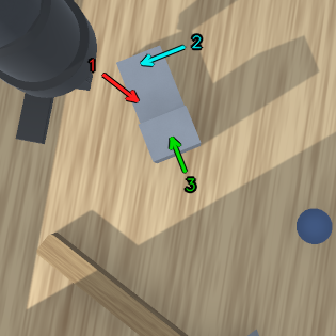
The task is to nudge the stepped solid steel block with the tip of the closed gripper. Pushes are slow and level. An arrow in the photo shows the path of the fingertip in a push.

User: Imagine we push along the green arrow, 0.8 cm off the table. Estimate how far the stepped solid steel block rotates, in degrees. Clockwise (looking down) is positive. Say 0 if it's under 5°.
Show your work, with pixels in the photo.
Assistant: The push goes from (184, 171) to (171, 138).
In the photo, it goes mostly up.
The center of mass is at (164, 118).
The push's line passes through the center of mass.
Pushing up, through the center of mass, slides it with almost no turn.
Answer: 0
